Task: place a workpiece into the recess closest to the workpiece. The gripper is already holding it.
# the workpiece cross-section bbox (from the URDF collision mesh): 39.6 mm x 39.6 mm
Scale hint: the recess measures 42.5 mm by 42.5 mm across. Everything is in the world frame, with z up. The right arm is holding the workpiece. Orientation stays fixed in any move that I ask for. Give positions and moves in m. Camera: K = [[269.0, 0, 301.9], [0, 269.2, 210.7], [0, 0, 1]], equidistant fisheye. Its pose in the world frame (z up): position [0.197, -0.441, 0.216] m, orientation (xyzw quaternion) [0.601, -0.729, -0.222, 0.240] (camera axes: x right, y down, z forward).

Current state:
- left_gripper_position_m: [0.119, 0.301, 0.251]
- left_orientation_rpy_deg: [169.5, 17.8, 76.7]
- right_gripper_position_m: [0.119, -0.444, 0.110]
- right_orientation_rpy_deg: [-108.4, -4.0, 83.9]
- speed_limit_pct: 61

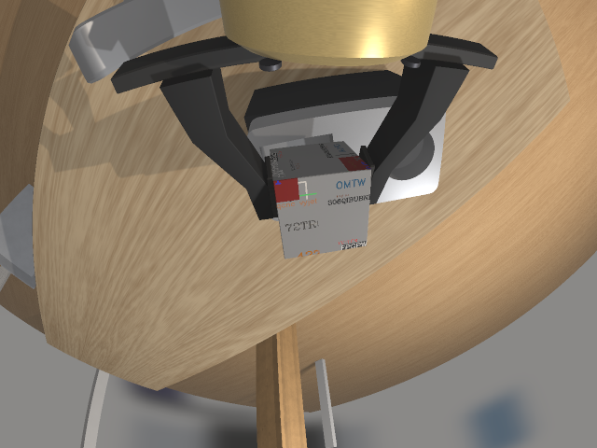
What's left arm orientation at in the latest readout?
[169.5, 17.8, 76.7]
